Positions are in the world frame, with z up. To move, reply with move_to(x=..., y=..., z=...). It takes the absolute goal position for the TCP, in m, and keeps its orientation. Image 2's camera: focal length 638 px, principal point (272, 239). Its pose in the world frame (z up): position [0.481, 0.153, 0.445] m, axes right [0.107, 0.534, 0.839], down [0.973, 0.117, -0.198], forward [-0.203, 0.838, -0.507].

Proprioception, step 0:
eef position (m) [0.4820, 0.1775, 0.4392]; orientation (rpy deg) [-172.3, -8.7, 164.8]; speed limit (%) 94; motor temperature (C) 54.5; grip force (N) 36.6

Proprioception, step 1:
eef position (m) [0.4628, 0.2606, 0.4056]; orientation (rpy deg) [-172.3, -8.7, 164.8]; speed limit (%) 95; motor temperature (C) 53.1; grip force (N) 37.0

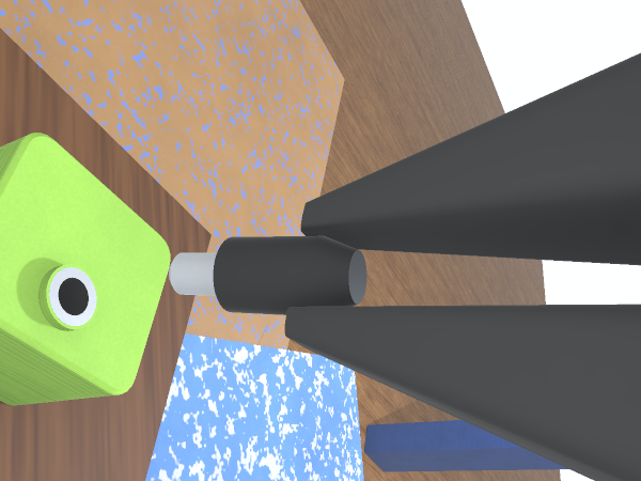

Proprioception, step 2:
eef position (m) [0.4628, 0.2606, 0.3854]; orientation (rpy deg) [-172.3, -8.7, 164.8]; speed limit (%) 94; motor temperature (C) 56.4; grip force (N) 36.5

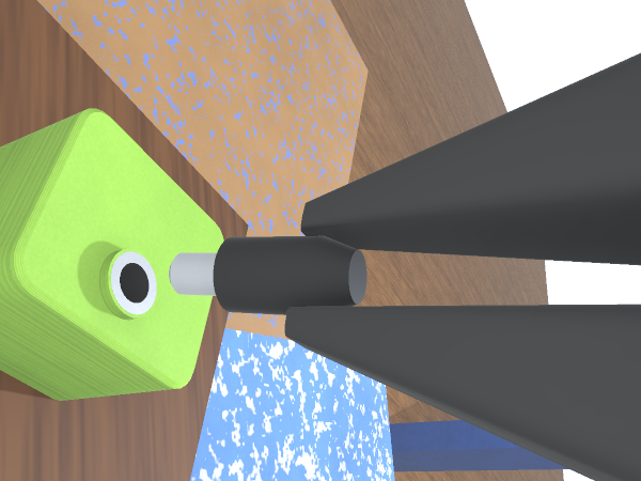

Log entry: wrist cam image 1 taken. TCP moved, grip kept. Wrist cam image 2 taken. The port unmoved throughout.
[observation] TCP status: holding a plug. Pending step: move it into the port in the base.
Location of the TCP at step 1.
[0.4628, 0.2606, 0.4056]
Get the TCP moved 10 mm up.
move_to(x=0.4628, y=0.2606, z=0.3954)
